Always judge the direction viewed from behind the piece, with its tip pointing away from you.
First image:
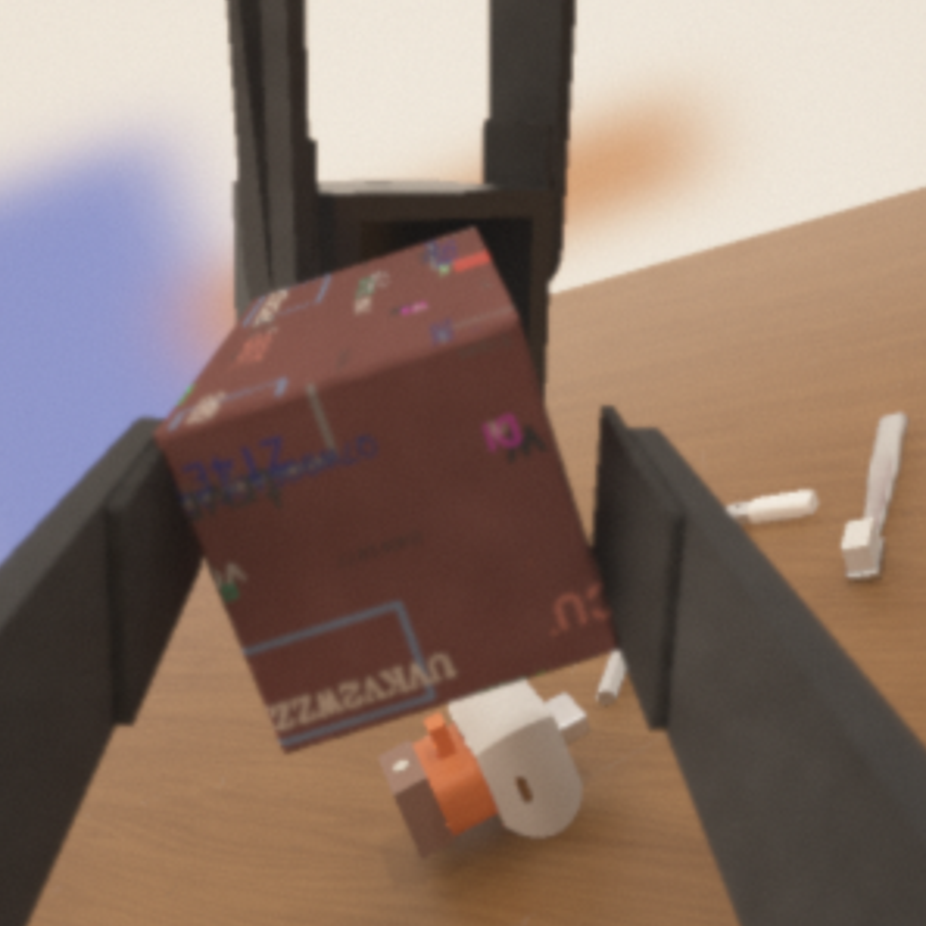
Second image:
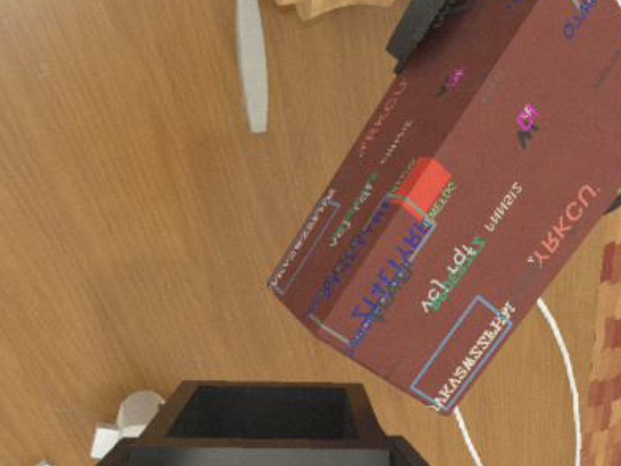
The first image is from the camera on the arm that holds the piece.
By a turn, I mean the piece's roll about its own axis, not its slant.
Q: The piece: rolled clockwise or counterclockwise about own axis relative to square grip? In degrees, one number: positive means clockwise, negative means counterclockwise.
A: -20
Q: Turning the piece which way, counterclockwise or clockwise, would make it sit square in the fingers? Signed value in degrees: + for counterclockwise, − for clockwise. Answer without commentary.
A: -20
